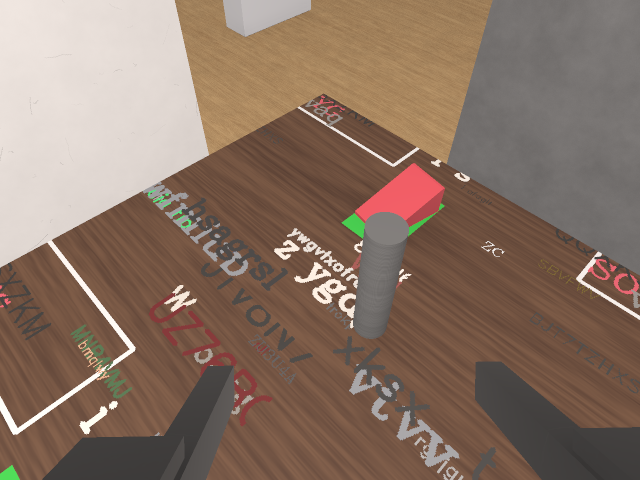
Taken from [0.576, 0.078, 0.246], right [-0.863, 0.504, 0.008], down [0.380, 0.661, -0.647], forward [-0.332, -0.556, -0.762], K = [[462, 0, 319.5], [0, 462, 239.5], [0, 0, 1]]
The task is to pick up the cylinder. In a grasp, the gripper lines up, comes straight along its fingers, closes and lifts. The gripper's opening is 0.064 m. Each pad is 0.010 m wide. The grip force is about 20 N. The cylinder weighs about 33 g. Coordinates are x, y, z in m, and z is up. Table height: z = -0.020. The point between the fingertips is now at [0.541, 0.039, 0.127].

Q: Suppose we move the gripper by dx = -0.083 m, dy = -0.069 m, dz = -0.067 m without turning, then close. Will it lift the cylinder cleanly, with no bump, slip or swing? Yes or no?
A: Yes

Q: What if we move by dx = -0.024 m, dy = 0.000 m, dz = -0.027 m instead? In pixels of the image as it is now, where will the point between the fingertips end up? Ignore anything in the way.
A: [410, 379]

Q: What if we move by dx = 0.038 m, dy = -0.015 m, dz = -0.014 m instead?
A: [208, 423]

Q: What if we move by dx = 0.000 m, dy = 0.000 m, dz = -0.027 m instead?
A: [349, 415]

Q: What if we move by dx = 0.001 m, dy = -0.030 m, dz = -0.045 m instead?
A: [300, 365]

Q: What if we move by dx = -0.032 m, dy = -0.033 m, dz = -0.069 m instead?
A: [363, 349]

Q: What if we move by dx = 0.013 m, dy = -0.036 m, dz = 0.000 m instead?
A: [254, 303]

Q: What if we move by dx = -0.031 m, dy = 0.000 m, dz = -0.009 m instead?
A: [438, 343]

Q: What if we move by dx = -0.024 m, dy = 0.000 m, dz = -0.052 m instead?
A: [400, 406]
